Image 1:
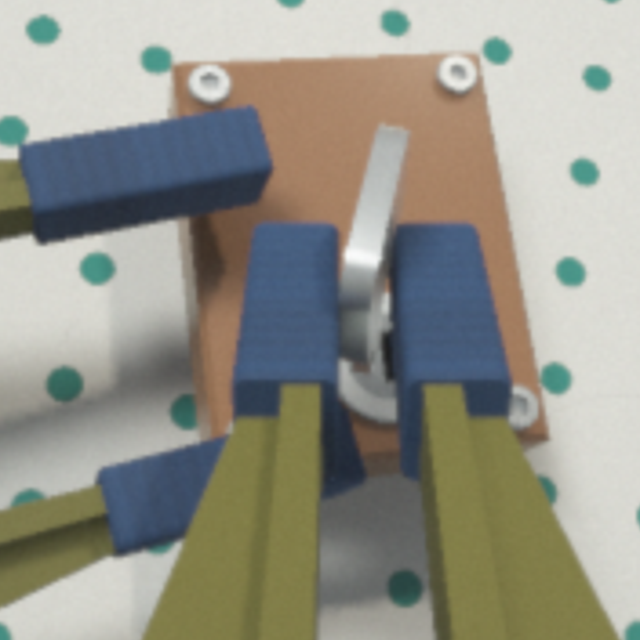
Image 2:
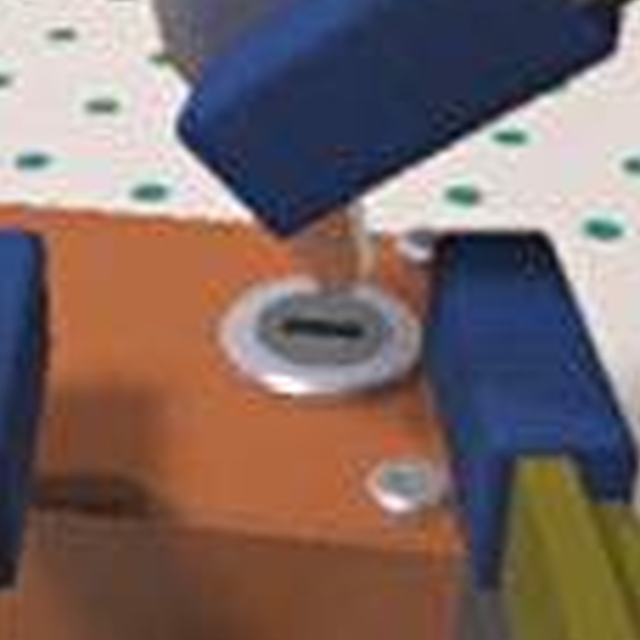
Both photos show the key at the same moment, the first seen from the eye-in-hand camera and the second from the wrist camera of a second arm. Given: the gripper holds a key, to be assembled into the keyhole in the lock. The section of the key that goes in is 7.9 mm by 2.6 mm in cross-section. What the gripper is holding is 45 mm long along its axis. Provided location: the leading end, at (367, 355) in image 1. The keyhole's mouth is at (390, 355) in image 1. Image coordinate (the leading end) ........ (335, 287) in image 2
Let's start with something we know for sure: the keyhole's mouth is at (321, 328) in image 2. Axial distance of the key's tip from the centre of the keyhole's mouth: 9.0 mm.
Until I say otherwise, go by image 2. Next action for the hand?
Tilt the key's upper end 11° right and 8° away from the camera, pivoting on its leading end. Turn it 21° counterclockwise, as seen from its upper end. Shift the key 1.2 mm left and 5.9 mm away from the camera. Then slide it straight in.
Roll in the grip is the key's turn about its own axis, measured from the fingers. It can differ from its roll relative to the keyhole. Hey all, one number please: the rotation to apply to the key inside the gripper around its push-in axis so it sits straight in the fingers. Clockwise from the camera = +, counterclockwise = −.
-12°
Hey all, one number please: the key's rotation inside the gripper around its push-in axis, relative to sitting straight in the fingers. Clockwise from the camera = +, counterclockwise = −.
12°
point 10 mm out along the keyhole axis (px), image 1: (405, 340)
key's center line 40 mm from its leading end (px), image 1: (375, 220)
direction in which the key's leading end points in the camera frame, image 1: [0.00, 0.43, 0.90]
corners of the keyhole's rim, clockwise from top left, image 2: (283, 317), (362, 324), (360, 340), (280, 333)
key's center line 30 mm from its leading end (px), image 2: (282, 20)
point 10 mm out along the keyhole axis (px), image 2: (325, 245)
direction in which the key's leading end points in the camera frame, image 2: [0.20, 0.73, 0.65]
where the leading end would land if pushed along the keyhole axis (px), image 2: (331, 363)
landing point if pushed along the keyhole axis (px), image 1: (355, 369)
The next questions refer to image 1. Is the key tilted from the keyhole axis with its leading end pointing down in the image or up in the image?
down
